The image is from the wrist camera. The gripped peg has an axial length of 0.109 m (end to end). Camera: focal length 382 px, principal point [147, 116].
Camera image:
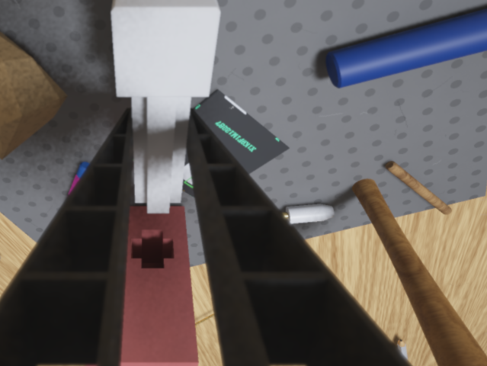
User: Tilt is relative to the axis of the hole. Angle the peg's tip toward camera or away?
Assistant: toward

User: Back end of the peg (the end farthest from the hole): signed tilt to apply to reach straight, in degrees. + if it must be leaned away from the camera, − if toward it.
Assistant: 2°

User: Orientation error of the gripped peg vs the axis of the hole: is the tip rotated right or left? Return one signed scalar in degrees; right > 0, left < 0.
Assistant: 0

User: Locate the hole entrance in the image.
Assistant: [152, 248]

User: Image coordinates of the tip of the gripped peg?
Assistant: [157, 194]

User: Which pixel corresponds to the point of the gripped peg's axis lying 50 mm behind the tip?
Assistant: [159, 122]

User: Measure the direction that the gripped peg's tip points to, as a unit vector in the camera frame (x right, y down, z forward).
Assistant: [0.00, 0.74, 0.67]

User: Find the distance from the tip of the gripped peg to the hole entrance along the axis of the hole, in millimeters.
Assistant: 51.9 mm

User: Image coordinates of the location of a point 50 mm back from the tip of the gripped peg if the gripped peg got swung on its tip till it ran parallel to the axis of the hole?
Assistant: [159, 119]

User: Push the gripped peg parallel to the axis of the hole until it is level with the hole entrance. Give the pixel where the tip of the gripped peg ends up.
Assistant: [156, 249]
